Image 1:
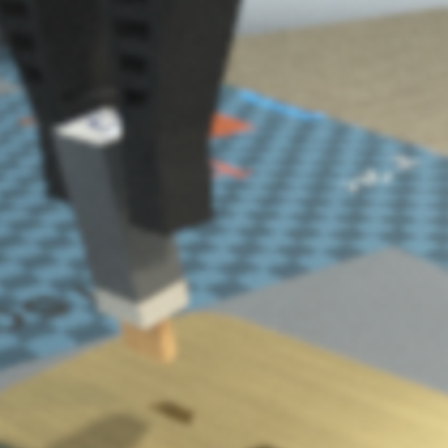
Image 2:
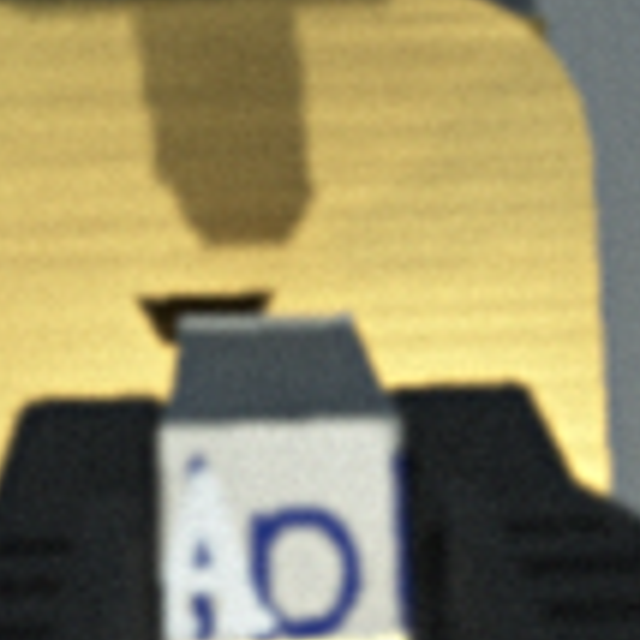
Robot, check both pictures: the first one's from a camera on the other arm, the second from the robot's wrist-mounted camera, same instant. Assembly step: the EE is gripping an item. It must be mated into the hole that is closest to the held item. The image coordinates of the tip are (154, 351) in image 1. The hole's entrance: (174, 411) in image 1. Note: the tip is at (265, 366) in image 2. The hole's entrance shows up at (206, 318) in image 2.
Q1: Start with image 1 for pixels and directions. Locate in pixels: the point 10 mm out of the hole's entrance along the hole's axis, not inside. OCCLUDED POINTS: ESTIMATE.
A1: (168, 365)
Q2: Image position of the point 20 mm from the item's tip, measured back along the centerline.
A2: (132, 255)
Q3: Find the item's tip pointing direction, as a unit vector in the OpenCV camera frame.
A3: [0.06, 0.80, 0.60]
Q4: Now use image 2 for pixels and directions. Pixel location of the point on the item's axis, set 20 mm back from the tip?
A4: (273, 428)
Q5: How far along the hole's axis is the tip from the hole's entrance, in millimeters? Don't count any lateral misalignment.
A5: 10.9 mm
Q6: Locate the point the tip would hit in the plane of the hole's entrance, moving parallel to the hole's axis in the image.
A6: (262, 326)
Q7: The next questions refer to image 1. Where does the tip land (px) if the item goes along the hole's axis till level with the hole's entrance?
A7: (160, 402)
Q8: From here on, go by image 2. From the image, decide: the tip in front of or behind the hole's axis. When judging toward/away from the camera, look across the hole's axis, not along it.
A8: behind
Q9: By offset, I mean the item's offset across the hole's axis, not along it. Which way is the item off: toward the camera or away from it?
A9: Away from the camera, 0.8 mm.
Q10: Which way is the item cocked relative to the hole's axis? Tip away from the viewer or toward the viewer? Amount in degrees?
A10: away, 6 degrees
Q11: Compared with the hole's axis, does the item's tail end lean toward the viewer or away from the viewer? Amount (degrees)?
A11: toward, 6 degrees
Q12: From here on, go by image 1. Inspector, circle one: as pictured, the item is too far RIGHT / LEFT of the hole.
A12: Left
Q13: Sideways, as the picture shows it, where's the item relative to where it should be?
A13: Too far left
